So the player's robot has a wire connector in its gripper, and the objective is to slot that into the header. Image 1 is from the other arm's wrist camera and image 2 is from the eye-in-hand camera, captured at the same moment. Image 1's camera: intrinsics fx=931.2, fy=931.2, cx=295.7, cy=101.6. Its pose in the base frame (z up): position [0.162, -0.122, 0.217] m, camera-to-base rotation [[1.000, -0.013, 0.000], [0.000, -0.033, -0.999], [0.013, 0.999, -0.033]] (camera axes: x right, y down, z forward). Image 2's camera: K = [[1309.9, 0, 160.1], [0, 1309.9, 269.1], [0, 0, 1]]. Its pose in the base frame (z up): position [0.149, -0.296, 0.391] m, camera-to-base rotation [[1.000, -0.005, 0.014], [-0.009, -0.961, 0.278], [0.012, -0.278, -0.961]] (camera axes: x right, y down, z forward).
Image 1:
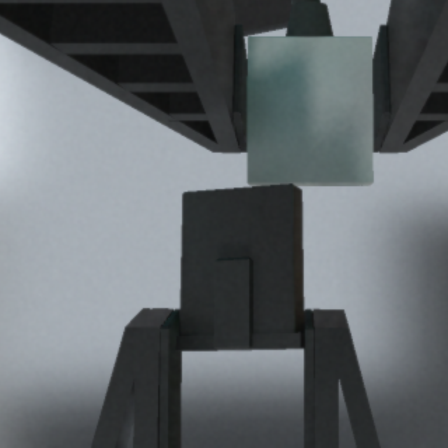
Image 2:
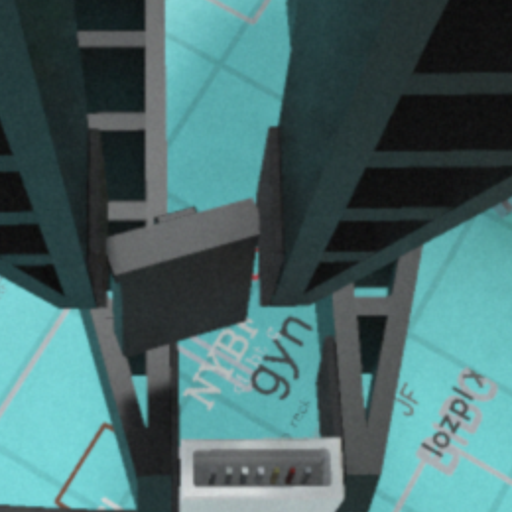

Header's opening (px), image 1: [309, 185]
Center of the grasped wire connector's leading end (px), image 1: [242, 190]
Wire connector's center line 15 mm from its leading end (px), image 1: [241, 296]
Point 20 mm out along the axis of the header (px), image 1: [310, 310]
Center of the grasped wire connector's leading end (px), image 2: [180, 325]
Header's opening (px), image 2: [262, 467]
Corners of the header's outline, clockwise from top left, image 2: [192, 449], [330, 448], [332, 486], [193, 487]
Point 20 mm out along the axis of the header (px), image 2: [274, 430]
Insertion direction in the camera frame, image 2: [0.00, 0.35, 0.94]
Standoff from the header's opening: 1.0 mm
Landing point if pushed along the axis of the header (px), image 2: [180, 328]
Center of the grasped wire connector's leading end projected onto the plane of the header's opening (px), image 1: [242, 183]

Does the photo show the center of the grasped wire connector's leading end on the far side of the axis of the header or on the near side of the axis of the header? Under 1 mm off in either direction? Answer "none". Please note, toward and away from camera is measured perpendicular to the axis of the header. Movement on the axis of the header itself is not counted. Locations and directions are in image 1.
Near side

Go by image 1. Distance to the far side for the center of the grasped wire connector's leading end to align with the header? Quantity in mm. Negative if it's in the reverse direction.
18.3

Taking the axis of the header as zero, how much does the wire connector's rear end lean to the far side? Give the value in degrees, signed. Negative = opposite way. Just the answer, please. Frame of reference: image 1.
-9.8

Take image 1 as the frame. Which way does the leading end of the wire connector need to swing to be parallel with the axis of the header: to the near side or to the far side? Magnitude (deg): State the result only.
Near side, 9.8 degrees

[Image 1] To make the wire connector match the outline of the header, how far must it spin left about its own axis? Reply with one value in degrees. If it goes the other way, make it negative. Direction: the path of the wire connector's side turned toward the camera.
-18.0

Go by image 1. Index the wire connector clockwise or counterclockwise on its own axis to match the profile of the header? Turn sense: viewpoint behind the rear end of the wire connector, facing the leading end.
Clockwise

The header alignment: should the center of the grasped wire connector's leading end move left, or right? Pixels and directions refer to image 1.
Right

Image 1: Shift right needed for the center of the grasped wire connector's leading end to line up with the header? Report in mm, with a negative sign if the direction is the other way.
10.3

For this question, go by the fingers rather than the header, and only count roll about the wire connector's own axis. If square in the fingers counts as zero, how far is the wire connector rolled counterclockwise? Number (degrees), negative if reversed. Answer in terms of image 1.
18.1
